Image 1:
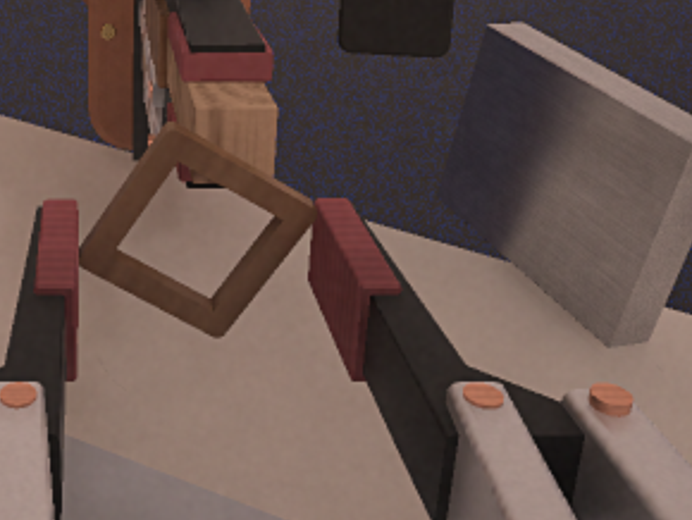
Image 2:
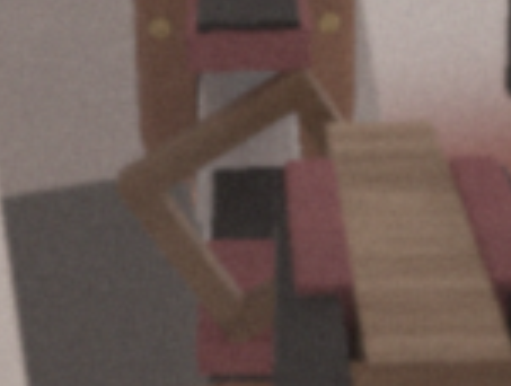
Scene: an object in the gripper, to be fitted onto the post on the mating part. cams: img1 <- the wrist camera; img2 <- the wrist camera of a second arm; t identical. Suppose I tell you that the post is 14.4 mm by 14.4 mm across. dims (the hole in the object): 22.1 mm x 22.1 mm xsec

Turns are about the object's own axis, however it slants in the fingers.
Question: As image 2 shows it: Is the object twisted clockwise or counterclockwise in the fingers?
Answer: Counterclockwise

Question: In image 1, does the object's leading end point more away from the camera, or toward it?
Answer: Away

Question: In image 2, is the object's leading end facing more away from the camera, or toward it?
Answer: Toward
